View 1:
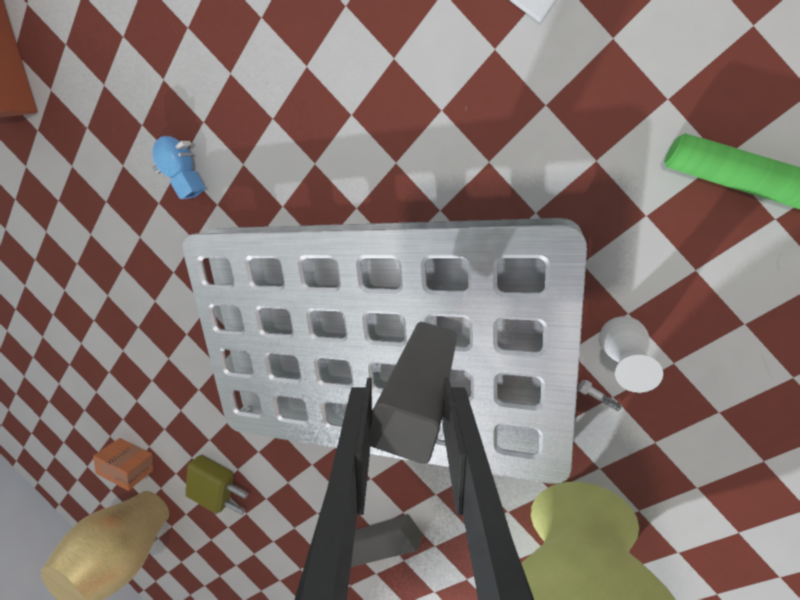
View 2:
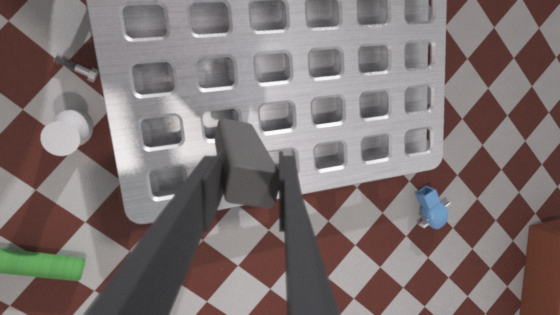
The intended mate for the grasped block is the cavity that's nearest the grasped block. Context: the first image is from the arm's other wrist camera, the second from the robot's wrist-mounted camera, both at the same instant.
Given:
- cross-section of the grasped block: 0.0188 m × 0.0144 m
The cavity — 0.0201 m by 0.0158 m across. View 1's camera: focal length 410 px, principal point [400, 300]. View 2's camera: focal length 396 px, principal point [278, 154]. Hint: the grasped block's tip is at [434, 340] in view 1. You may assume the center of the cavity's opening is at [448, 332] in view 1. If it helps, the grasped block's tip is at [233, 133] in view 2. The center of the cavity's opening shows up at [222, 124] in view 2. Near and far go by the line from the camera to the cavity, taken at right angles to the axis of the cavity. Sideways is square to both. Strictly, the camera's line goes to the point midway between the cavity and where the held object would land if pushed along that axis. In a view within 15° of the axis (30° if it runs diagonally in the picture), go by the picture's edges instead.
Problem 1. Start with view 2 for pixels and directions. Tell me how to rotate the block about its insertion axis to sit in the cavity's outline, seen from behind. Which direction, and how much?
Counterclockwise, 17 degrees
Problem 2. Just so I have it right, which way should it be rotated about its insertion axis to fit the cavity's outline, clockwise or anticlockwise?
Anticlockwise
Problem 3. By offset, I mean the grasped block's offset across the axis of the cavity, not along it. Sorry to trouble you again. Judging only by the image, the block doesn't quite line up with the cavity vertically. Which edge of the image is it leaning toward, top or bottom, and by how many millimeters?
Bottom, 2.8 mm
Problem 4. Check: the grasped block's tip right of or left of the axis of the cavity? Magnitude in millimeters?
right, 3.1 mm
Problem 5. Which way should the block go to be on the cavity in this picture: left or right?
left
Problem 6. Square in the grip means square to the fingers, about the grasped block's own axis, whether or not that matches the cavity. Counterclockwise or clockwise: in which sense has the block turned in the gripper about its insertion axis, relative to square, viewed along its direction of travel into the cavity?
Clockwise
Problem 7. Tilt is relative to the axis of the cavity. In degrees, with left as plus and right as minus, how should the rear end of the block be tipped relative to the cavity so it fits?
-7°
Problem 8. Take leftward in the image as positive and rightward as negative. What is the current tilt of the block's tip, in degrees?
-7°
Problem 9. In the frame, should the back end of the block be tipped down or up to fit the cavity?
up
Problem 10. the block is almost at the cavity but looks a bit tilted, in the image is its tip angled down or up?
its tip is angled up.
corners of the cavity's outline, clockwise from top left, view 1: [426, 316], [469, 318], [469, 349], [428, 346]
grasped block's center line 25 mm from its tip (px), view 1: [426, 362]
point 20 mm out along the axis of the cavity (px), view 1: [438, 351]
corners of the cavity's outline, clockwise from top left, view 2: [202, 112], [238, 108], [241, 135], [205, 140]
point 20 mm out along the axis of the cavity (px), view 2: [229, 129]
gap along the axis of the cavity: 15.9 mm
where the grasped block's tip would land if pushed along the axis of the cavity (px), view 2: [227, 129]
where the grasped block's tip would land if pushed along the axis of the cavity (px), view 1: [442, 326]
